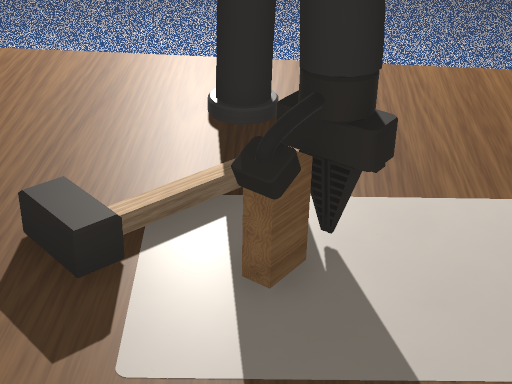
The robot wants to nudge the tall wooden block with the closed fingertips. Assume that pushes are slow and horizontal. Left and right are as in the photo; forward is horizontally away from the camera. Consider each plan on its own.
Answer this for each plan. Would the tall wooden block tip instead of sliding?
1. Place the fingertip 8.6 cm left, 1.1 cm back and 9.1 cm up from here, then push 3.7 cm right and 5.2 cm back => Yes.
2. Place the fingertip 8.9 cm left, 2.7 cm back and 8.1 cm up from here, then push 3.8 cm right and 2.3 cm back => Yes.
